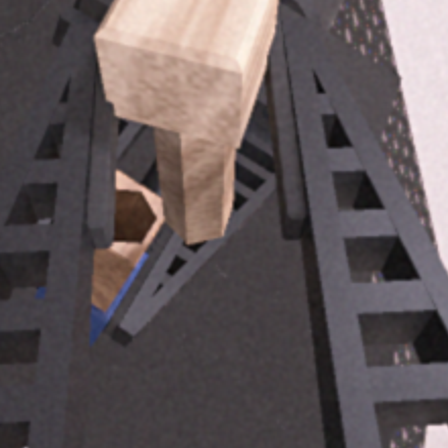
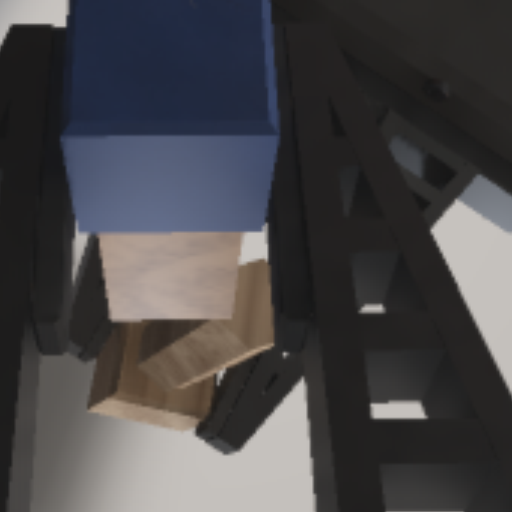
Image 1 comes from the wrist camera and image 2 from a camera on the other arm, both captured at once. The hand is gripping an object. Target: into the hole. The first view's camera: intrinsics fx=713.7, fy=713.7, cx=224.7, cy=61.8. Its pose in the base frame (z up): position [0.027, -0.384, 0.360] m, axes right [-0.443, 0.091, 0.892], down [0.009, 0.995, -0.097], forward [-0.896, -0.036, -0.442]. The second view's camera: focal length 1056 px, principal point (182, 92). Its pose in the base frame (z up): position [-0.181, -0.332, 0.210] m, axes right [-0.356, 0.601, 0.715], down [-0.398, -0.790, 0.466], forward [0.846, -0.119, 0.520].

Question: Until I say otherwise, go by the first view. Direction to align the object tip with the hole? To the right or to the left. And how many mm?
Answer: left, 9.8 mm
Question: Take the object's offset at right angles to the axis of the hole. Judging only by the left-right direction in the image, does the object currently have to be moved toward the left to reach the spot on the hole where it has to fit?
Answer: Yes
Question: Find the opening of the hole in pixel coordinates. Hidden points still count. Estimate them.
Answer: (125, 215)
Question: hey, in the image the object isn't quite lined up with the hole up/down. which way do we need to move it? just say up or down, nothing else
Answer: up
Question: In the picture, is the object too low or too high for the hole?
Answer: It's too low in the picture.
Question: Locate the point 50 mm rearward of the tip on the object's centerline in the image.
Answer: (192, 20)
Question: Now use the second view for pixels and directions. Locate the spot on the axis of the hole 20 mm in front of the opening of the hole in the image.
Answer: (171, 318)
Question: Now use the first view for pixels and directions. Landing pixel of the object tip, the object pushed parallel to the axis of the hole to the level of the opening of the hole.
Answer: (173, 247)
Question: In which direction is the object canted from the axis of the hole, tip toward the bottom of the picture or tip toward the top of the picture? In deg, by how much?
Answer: 0°
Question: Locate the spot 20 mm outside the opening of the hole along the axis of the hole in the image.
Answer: (153, 165)
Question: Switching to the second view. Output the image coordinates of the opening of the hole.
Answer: (170, 257)
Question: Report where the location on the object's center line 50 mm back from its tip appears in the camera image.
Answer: (149, 367)
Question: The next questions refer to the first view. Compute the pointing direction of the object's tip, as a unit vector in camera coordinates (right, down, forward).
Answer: [-0.02, 0.62, 0.78]
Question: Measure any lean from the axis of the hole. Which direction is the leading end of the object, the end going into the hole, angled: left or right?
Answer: right
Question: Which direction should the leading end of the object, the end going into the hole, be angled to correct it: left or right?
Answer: left
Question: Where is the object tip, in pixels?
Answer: (198, 212)
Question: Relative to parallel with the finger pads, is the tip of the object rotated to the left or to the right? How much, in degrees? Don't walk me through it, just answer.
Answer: 0°
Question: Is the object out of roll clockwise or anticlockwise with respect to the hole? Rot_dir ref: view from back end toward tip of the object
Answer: anticlockwise
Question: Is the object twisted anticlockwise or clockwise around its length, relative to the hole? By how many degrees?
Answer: anticlockwise, 9°
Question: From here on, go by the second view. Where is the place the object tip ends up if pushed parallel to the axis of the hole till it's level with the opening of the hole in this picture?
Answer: (266, 255)
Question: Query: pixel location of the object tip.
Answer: (257, 303)
